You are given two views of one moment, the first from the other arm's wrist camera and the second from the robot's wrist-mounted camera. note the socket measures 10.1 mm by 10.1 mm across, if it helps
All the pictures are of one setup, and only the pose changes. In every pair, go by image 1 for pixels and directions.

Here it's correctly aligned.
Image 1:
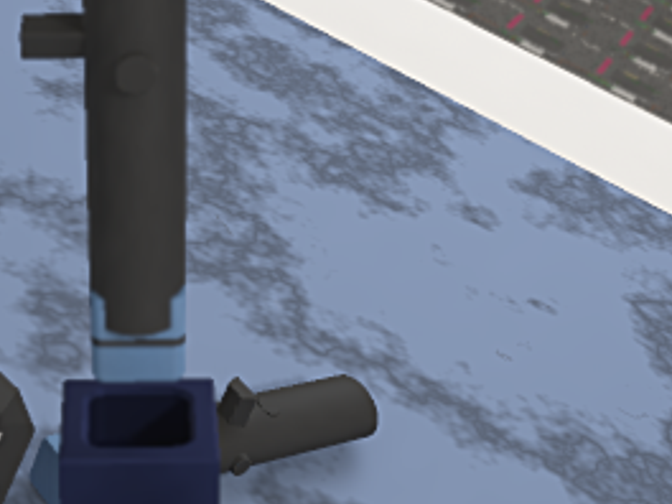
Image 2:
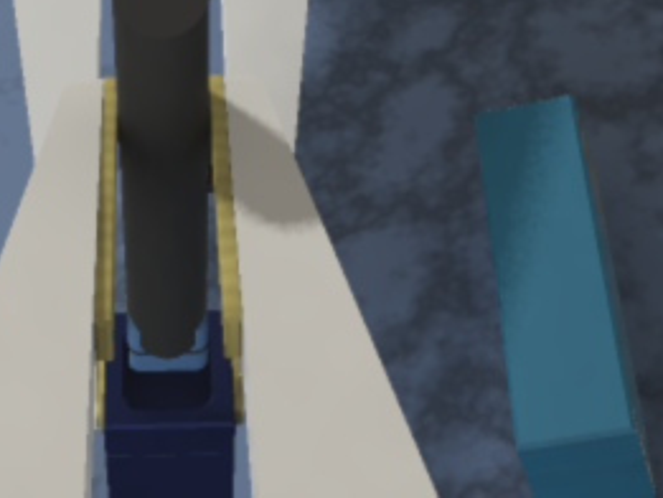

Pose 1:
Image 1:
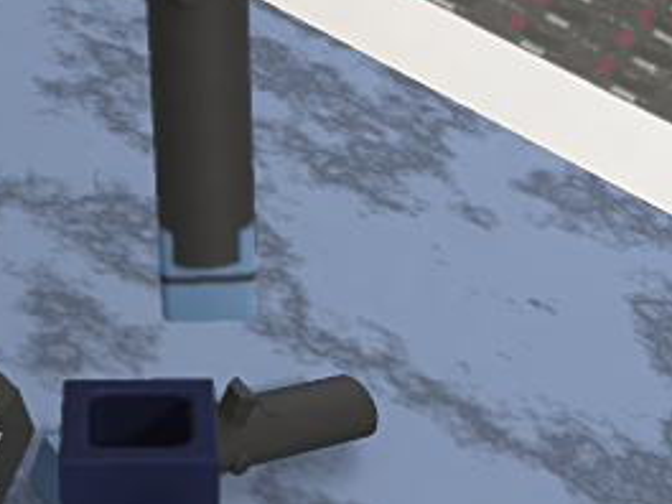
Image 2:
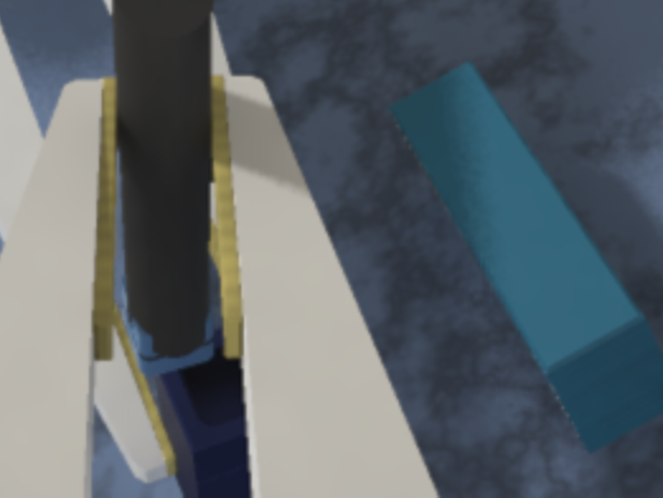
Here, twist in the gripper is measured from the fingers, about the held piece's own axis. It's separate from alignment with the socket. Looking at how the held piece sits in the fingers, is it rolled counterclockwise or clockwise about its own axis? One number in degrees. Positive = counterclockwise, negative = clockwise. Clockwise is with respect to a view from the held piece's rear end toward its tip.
15.8

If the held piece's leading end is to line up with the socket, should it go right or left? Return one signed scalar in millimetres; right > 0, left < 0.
-7
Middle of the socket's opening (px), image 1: (138, 416)
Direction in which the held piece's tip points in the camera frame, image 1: [0.06, 0.92, 0.39]

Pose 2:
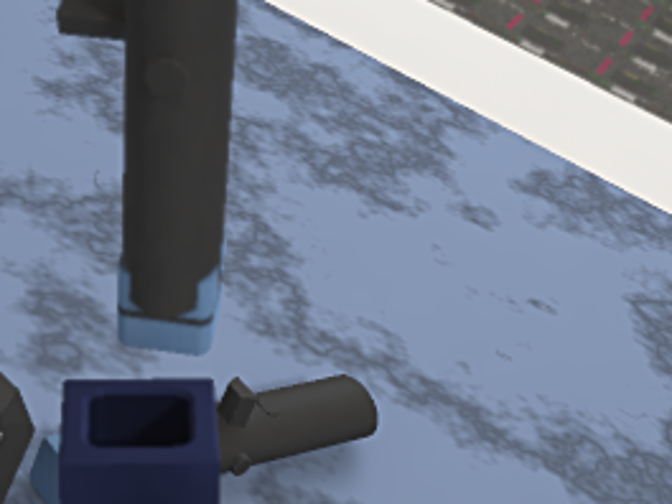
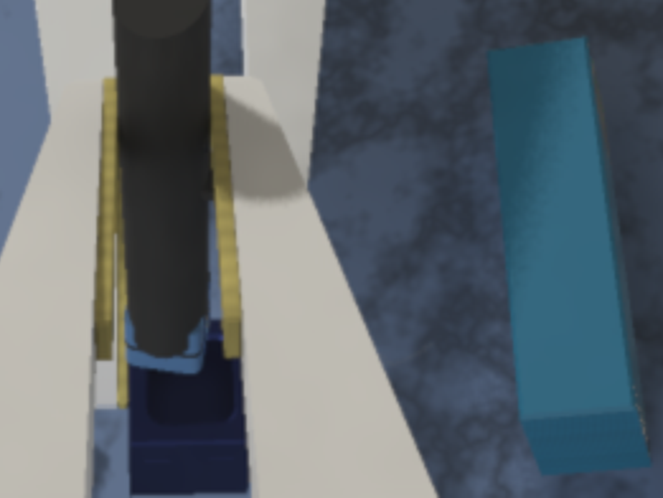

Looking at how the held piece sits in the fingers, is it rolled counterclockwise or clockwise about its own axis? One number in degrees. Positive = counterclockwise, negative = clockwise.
-10.9

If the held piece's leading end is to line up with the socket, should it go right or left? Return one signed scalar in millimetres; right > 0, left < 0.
-3
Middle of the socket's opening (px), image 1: (138, 416)
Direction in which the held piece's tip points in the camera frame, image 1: [-0.01, 0.74, 0.67]

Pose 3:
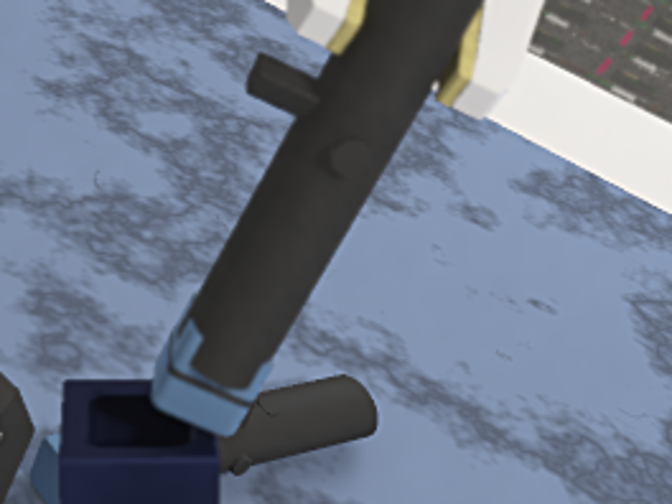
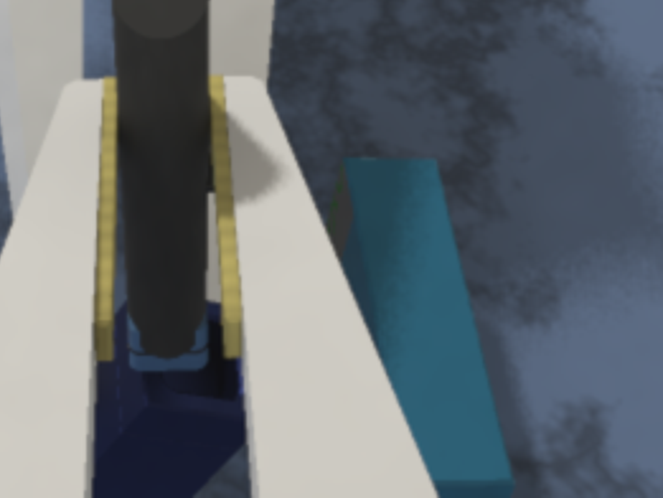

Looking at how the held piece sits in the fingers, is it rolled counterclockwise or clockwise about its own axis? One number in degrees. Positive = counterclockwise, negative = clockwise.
0.0

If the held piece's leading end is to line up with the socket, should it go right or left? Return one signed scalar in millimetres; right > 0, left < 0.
-5
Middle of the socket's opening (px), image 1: (138, 416)
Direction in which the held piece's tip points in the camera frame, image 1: [-0.42, 0.78, 0.47]

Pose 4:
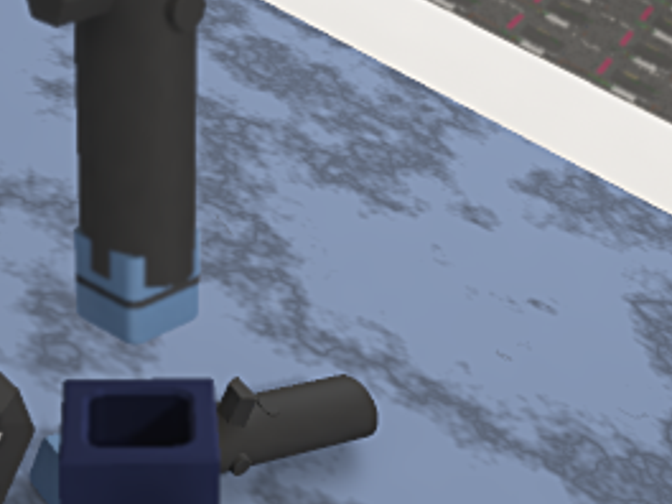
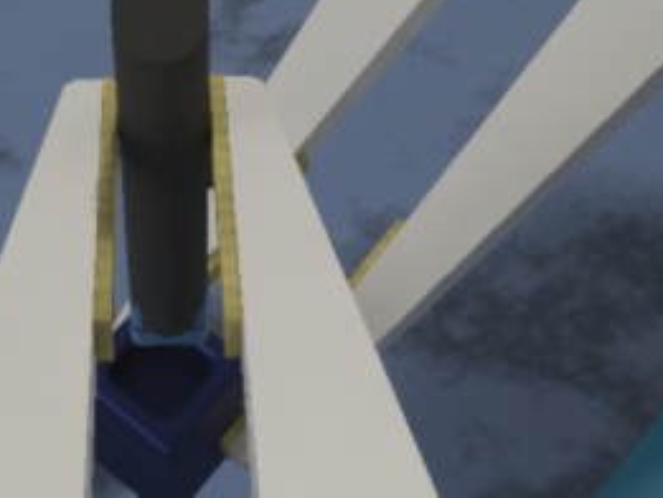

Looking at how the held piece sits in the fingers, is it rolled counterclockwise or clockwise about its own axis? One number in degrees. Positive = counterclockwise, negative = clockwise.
0.0

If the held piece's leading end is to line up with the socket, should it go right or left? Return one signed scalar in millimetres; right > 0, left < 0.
0
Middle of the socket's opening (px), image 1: (138, 416)
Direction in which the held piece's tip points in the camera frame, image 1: [0.01, 0.86, 0.50]
